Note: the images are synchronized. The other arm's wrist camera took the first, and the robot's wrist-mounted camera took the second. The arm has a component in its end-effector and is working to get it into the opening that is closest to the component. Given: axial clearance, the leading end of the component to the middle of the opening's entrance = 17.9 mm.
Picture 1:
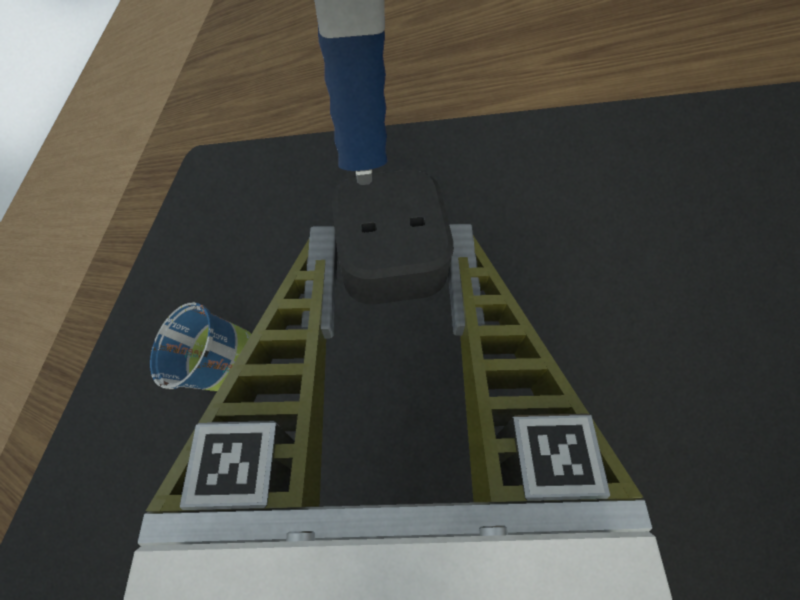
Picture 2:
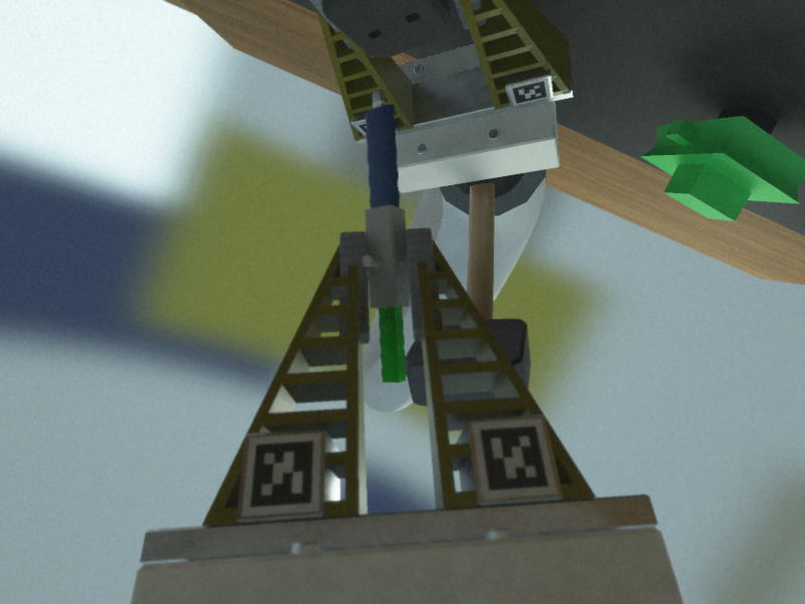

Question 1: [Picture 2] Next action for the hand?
It's lined up and straight, so slide it straight in.
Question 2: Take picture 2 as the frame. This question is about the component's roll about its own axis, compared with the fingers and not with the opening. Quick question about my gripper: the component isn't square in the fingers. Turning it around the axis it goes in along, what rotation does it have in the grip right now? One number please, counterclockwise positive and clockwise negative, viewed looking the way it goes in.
31°
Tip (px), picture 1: (364, 182)
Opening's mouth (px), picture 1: (368, 227)
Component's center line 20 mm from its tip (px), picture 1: (358, 110)
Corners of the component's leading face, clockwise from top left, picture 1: (359, 179), (369, 178), (370, 184), (360, 185)
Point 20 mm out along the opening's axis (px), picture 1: (364, 175)
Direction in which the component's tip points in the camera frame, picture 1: [-0.01, 0.43, 0.90]
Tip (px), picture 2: (378, 90)
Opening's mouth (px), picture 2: (375, 34)
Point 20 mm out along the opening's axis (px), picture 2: (378, 97)
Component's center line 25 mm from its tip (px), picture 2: (382, 170)
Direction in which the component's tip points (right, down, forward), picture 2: [-0.06, -1.00, 0.04]
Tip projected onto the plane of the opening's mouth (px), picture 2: (375, 34)
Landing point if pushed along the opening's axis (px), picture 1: (368, 227)
